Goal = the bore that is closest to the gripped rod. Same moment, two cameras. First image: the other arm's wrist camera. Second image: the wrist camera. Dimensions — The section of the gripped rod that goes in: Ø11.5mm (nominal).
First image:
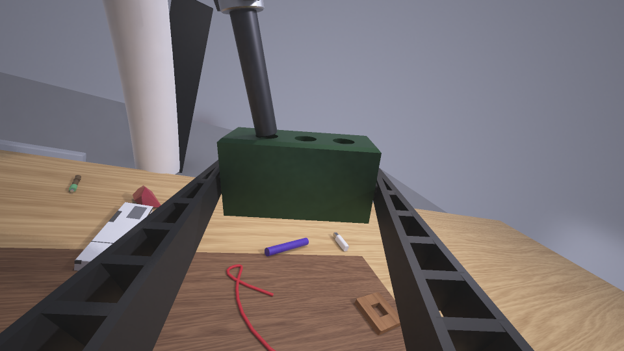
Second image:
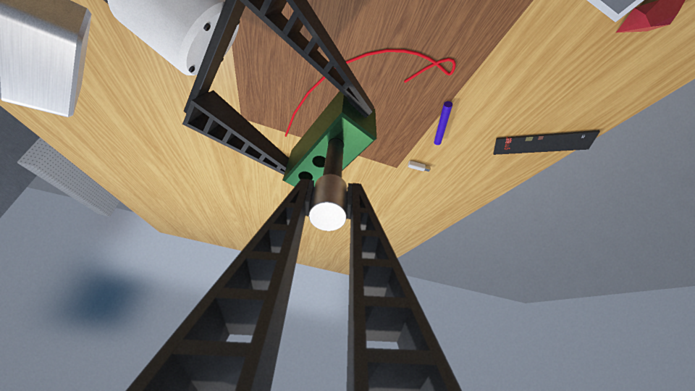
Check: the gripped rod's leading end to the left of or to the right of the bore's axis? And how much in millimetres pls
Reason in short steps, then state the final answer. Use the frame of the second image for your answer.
Tip at [335, 145], bore at [336, 144]
Gap along the axis ≈ 1.0 mm
Pushed straight in, it lands at [336, 144]
Its miss has a component of 0.0 px to the right
Scale that way ≈ 1.37 px/mm
Offset = 0.0 / 1.37 = 0.0 mm
So: 0.0 mm
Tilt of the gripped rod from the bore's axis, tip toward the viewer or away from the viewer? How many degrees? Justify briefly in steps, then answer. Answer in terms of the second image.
If it were straight, the gripped rod would be seen about 36° from end-on
It's seen about 25° from end-on
Its tail end leans 36 - 25 = 11° toward the viewer, so its tip points away from the viewer
So: Away, 11°
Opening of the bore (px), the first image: [267, 136]
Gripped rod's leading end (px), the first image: [266, 134]
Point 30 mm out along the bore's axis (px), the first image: [266, 75]
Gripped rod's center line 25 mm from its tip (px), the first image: [257, 84]
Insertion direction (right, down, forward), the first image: [-0.07, 0.92, 0.39]
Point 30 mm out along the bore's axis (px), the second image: [332, 172]
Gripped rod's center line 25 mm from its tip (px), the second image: [333, 162]
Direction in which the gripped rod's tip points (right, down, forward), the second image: [0.00, -0.60, 0.80]
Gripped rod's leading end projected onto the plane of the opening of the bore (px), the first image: [266, 136]
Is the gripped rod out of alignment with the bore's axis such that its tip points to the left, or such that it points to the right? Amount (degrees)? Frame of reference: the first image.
Right, 10°
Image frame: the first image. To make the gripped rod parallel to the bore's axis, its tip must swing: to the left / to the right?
Left
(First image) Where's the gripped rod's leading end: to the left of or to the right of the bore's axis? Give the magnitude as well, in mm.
0.0 mm
